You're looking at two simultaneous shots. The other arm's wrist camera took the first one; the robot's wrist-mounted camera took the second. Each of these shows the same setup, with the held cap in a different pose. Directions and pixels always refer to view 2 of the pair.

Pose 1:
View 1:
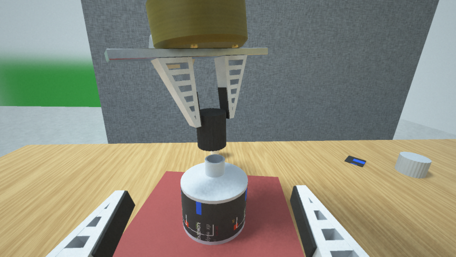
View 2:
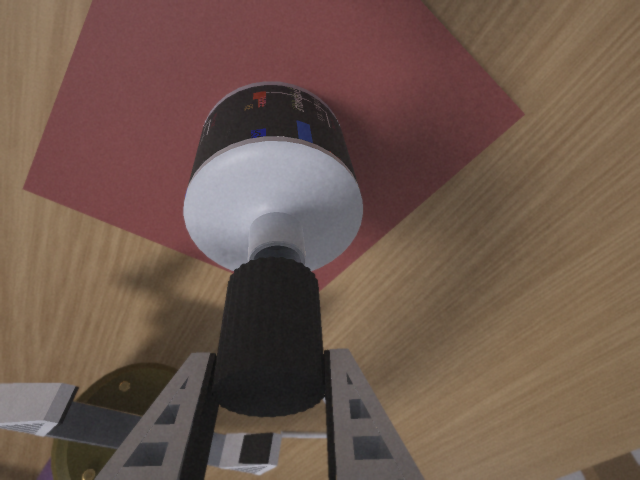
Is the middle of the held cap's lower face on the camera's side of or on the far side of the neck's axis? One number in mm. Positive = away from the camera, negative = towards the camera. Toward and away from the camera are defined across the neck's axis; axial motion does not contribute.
-3.4

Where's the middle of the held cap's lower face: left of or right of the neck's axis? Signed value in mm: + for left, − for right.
1.2

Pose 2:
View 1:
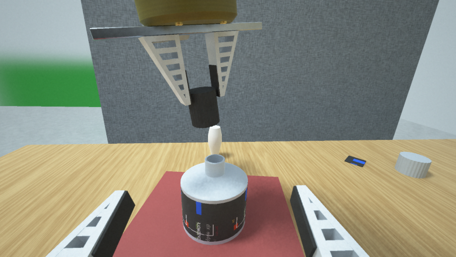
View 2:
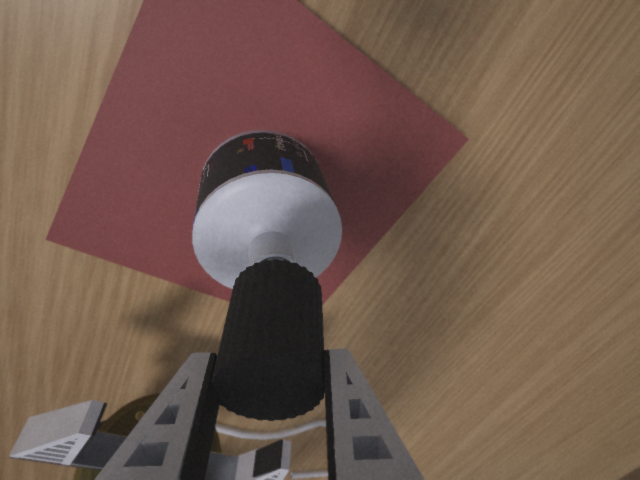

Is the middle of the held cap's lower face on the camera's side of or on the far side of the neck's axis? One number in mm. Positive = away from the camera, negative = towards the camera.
-17.8

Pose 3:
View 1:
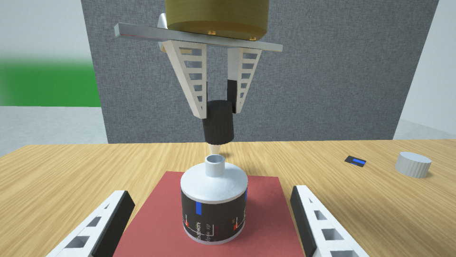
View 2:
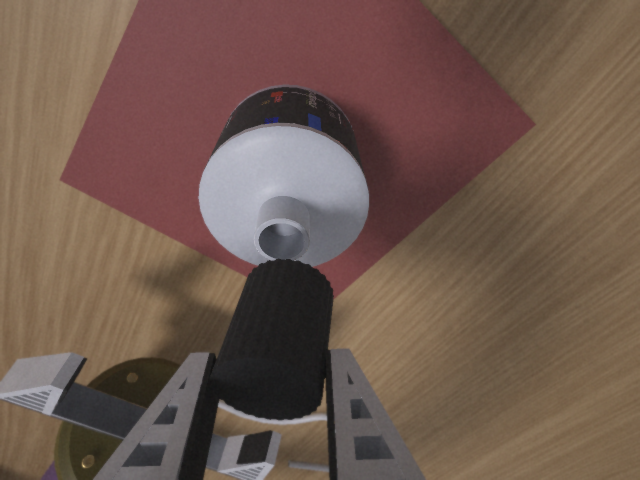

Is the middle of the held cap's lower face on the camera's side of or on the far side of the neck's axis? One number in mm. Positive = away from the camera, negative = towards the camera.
2.0

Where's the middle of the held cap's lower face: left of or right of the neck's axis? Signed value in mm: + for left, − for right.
-3.5
